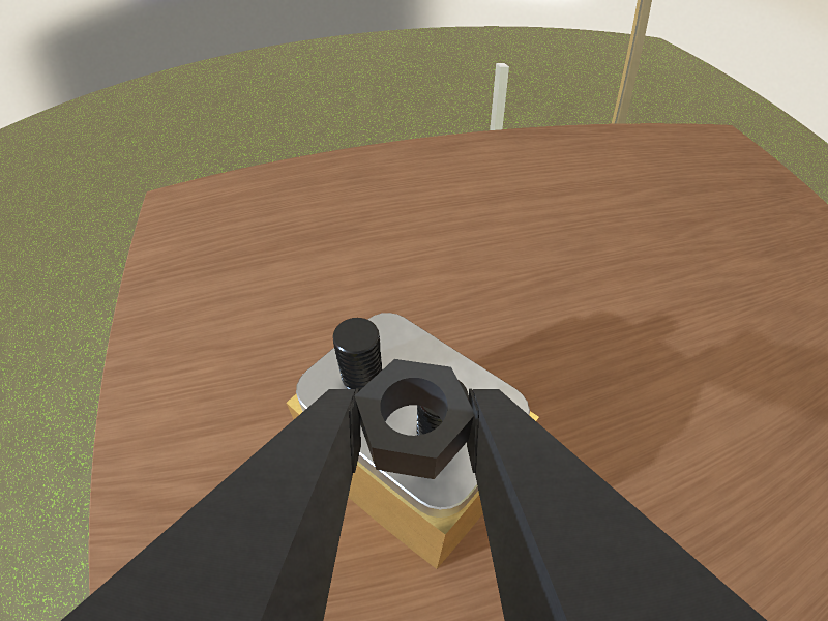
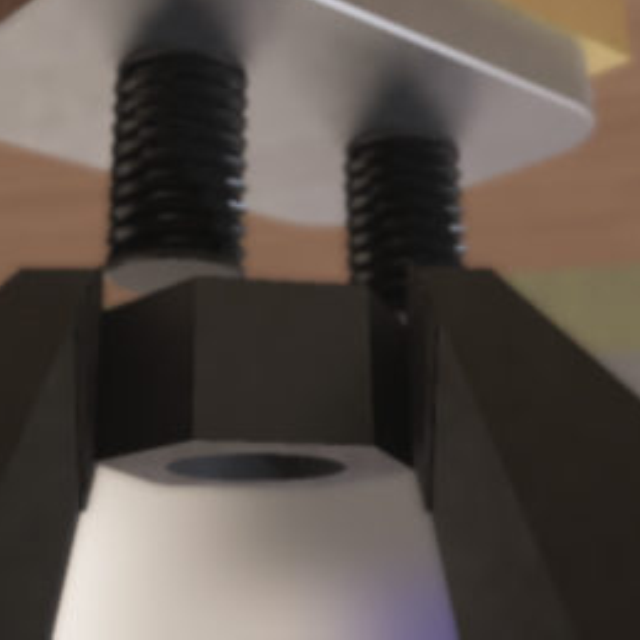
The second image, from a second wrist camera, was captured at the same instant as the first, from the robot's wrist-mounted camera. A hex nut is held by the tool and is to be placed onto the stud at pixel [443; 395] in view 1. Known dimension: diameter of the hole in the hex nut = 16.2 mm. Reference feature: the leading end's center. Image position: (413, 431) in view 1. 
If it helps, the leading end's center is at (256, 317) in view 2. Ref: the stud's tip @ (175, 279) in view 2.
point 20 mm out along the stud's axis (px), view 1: (446, 355)
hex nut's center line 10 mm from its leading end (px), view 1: (413, 412)
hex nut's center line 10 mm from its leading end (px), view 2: (256, 426)
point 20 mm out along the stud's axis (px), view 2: (169, 471)
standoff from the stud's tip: 8.6 mm
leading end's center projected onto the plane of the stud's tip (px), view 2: (256, 230)
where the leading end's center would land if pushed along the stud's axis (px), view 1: (413, 445)
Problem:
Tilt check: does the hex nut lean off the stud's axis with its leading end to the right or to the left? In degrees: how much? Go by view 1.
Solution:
0 degrees
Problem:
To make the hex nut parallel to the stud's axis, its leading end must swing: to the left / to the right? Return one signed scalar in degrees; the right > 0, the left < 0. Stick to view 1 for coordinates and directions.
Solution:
0
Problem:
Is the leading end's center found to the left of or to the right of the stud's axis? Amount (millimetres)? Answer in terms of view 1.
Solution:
left, 7.6 mm
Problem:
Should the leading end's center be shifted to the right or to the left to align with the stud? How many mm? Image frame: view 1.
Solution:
right, 7.6 mm
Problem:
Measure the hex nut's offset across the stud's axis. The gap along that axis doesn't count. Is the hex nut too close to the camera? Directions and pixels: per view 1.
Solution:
Yes.
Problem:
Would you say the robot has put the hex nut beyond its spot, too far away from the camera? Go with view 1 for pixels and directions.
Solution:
No
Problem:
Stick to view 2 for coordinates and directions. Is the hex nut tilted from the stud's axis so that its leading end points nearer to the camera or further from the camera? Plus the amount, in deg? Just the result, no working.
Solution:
0 degrees
